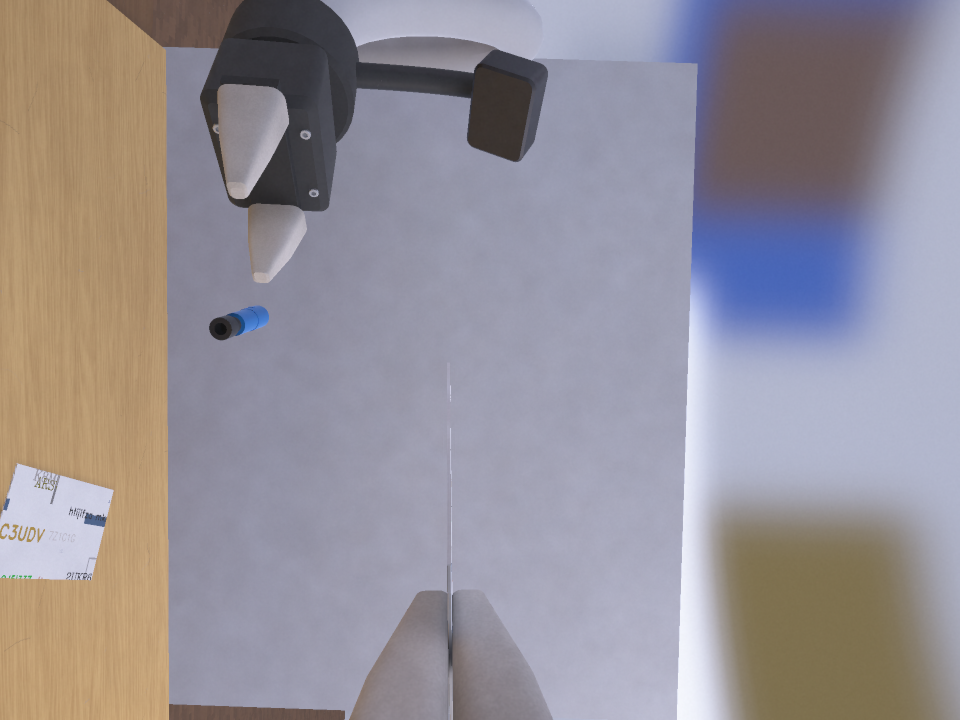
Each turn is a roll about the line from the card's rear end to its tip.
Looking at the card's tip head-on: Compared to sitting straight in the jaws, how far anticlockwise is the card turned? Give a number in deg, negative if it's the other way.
0
